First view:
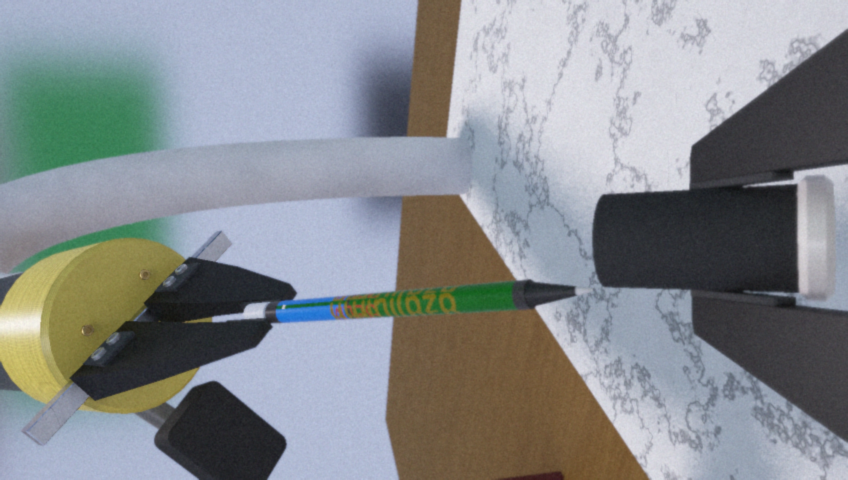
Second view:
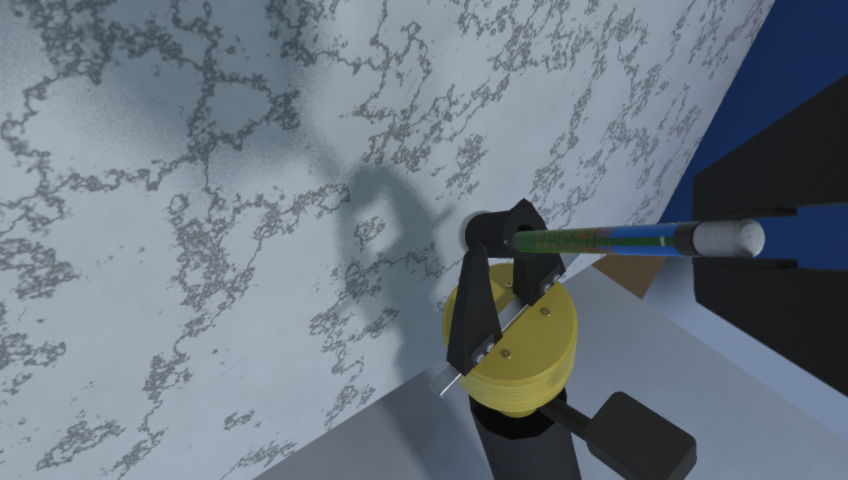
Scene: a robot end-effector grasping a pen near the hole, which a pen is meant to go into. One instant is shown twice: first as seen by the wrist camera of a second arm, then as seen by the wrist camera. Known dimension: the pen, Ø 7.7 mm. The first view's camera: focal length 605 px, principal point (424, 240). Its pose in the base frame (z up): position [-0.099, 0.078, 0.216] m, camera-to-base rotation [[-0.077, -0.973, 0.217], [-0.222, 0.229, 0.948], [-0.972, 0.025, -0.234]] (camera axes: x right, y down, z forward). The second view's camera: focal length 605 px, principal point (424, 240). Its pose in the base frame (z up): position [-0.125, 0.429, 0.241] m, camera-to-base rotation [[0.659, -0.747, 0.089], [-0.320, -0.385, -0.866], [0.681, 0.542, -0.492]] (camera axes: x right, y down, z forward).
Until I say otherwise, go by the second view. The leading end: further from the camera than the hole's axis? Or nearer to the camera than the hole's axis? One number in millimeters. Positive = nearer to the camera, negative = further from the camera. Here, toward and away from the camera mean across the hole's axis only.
+12.3
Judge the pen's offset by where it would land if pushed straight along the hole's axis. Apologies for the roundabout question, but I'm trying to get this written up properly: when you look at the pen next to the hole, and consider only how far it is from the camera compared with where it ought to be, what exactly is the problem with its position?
It's too close to the camera
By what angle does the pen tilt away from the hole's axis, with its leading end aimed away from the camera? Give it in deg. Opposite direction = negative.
+8
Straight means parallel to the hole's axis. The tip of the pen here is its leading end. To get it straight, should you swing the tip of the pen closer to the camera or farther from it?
closer
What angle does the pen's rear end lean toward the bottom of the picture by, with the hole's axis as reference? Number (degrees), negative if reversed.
0
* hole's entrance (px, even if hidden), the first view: (606, 240)
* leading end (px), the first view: (593, 289)
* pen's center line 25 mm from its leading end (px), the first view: (501, 296)
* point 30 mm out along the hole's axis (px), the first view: (486, 242)
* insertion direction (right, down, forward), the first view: [0.84, -0.01, -0.54]
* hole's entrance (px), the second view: (525, 233)
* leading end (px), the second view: (505, 241)
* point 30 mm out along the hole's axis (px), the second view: (567, 231)
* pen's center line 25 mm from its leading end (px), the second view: (530, 241)
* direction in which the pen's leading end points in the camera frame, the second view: [-0.24, 0.01, 0.97]
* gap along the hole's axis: 4.5 mm
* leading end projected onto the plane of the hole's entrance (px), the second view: (499, 242)
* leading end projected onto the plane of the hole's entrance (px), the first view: (613, 290)
